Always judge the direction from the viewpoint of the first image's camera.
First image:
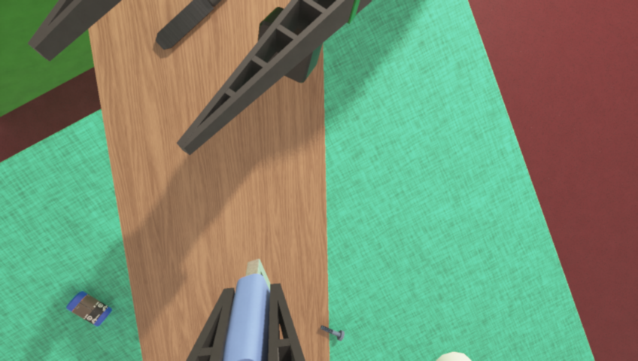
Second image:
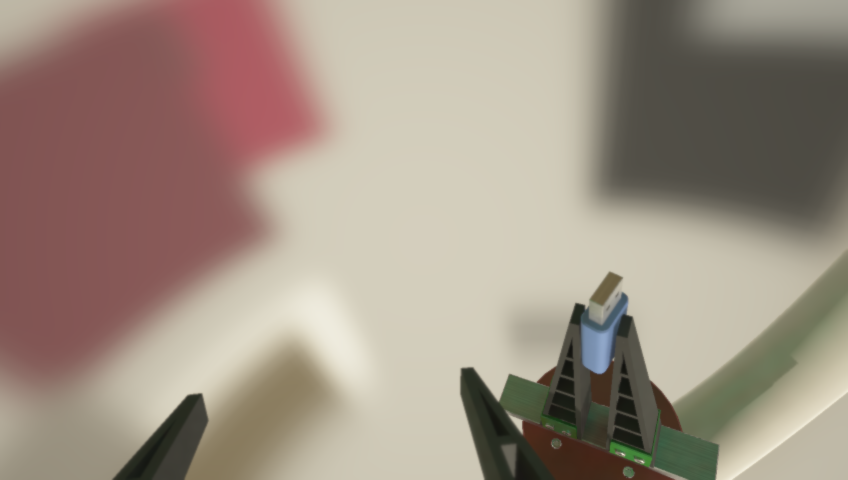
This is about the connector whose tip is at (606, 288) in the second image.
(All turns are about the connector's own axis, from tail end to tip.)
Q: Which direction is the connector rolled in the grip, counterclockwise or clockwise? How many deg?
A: counterclockwise, 16 deg
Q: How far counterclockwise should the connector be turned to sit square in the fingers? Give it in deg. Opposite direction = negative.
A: -16
